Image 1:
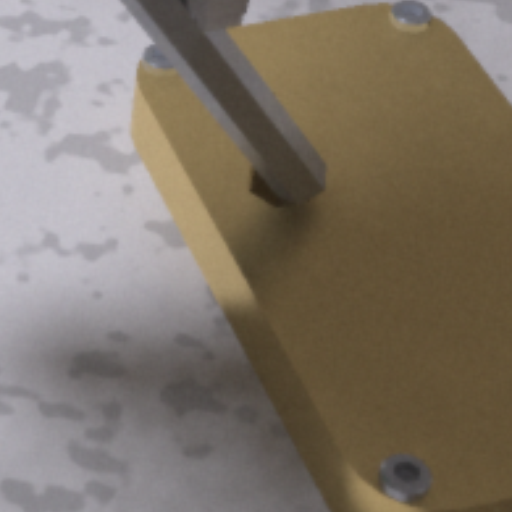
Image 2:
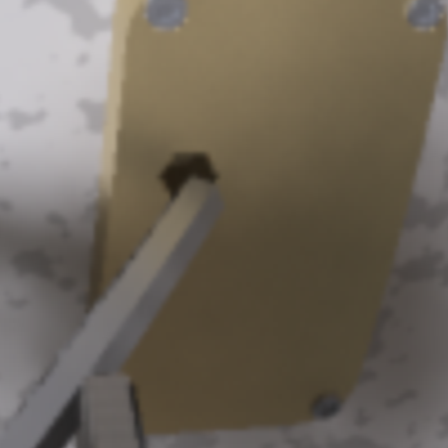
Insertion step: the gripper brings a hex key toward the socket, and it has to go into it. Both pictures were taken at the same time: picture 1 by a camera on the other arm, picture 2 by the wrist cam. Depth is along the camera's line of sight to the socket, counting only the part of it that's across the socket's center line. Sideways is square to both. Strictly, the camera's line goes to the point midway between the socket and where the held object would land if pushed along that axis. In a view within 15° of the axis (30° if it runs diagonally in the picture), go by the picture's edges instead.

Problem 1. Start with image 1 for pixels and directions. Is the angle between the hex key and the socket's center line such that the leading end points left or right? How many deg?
right, 26°

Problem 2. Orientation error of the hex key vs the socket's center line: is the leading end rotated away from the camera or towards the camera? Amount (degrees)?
away, 22°

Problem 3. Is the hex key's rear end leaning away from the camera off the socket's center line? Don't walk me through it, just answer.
no

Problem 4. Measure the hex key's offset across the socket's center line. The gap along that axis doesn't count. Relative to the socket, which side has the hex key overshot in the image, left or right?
Right

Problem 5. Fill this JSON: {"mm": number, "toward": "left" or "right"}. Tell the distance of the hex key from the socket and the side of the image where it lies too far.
{"mm": 3, "toward": "right"}
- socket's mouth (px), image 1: (279, 183)
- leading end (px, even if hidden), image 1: (302, 181)
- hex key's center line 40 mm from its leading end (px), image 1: (190, 36)
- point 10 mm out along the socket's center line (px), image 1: (289, 131)
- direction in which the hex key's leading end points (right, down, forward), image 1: [0.53, 0.49, 0.69]
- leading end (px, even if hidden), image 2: (202, 196)
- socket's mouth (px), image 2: (188, 176)
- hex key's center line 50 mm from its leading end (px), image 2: (56, 407)
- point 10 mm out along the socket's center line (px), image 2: (201, 213)
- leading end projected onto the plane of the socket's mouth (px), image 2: (199, 189)
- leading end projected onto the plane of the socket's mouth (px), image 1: (300, 192)
